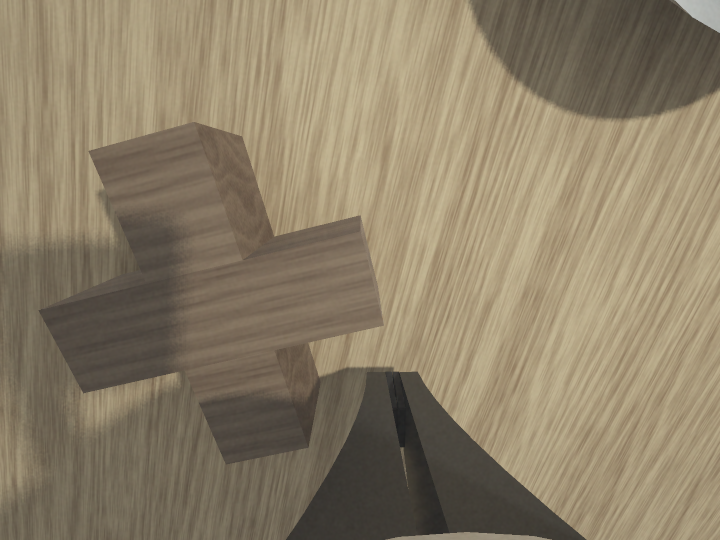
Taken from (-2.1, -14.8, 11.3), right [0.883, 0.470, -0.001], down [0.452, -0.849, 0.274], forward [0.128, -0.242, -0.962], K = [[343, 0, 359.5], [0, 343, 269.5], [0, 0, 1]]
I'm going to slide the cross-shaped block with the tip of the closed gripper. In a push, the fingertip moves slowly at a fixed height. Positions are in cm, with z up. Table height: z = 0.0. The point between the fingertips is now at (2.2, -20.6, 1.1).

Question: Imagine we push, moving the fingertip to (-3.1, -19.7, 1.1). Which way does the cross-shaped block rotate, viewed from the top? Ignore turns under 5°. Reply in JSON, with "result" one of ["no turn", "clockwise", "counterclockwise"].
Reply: {"result": "no turn"}

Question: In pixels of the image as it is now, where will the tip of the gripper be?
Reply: (259, 297)

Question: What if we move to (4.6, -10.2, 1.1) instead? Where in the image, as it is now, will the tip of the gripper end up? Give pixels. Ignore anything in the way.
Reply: (650, 138)

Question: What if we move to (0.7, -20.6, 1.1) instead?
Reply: (353, 370)

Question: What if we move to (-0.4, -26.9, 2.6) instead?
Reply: (234, 529)

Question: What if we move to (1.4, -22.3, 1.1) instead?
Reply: (347, 414)
